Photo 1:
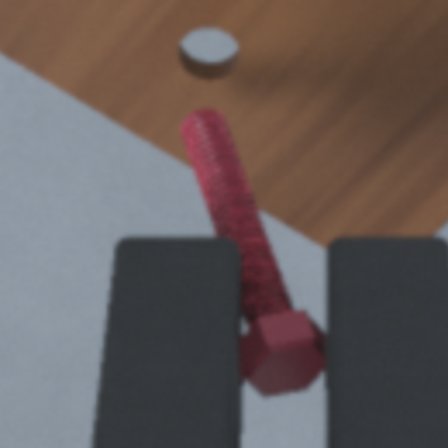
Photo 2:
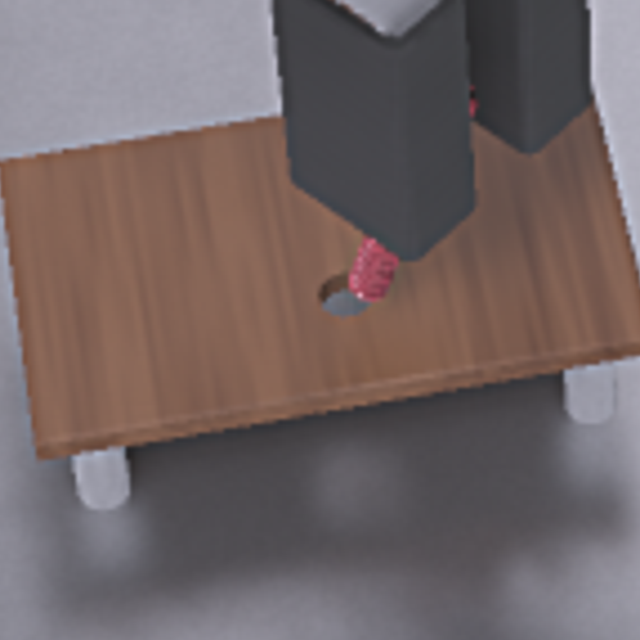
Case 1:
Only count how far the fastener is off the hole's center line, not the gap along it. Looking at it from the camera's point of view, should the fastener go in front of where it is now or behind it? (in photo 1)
front
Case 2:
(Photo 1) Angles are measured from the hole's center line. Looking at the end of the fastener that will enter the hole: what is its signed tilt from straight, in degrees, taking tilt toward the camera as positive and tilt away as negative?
8°
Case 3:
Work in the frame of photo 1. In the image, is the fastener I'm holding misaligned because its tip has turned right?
No
